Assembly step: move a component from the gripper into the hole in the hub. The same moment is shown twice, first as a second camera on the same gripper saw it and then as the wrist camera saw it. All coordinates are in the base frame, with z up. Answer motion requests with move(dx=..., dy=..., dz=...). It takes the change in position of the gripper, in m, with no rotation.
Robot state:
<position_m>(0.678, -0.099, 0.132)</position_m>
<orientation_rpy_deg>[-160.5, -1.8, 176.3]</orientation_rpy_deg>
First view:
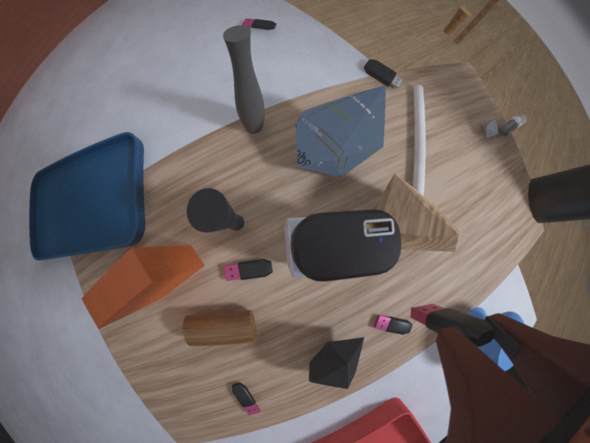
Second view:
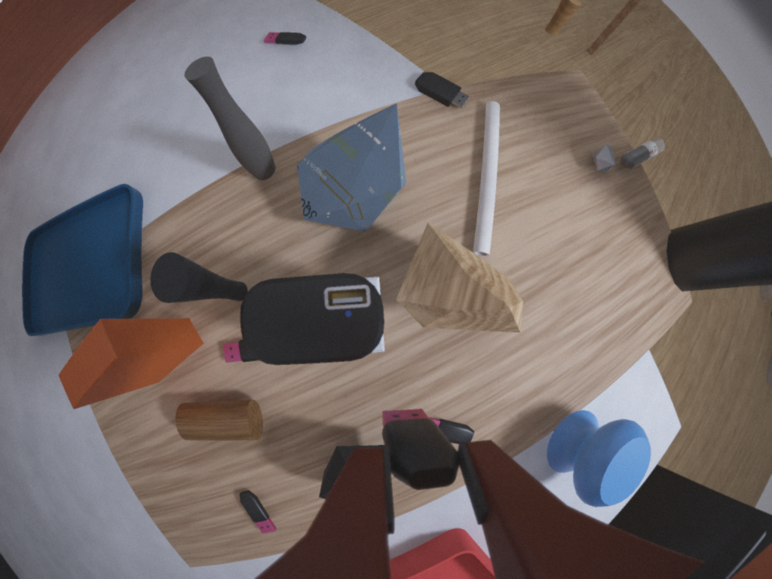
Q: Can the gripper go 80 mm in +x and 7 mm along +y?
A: move(dx=0.080, dy=0.007, dz=0.000)
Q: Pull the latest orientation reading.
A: [-160.5, -1.8, 176.3]
